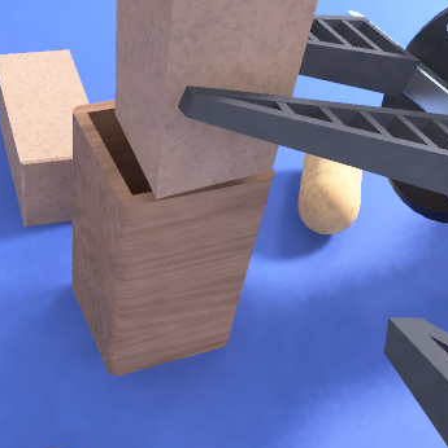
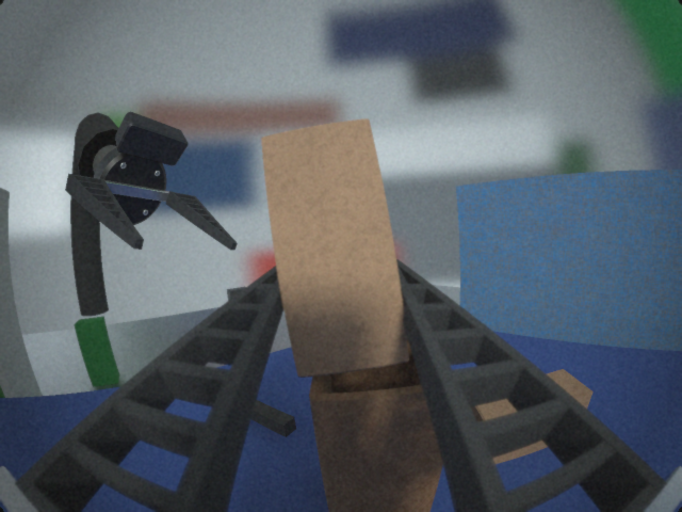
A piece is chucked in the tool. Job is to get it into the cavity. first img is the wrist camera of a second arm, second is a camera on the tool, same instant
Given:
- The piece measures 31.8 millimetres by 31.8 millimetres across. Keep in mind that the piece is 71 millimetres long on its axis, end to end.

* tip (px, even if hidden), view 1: (191, 143)
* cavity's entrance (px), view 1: (171, 140)
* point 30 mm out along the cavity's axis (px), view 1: (184, 40)
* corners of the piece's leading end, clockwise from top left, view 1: (118, 117), (221, 95), (267, 170), (158, 197)
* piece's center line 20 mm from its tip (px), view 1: (199, 82)
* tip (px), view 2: (352, 352)
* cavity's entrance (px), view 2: (377, 361)
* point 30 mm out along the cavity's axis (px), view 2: (375, 277)
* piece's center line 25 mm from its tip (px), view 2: (340, 280)
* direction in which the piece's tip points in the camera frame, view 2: [0.16, 0.99, 0.00]
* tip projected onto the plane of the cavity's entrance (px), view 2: (353, 365)
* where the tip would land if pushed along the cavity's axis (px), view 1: (189, 158)
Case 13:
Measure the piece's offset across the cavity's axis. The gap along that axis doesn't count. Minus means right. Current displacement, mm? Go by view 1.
-5.6 mm
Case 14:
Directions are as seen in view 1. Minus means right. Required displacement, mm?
5.6 mm
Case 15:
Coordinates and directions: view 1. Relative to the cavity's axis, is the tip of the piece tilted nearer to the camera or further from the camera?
further
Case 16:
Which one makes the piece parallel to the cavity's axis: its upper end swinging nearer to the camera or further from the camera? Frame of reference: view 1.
further
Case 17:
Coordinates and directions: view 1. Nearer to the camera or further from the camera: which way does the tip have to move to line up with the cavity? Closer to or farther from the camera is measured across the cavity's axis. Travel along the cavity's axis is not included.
further
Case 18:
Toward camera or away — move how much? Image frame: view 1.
6.9 mm away from the camera.
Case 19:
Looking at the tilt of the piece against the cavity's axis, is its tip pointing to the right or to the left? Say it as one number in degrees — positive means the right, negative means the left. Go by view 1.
1
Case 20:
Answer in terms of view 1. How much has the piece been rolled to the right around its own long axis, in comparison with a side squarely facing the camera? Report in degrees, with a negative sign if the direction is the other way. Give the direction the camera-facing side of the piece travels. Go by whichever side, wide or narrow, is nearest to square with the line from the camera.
27
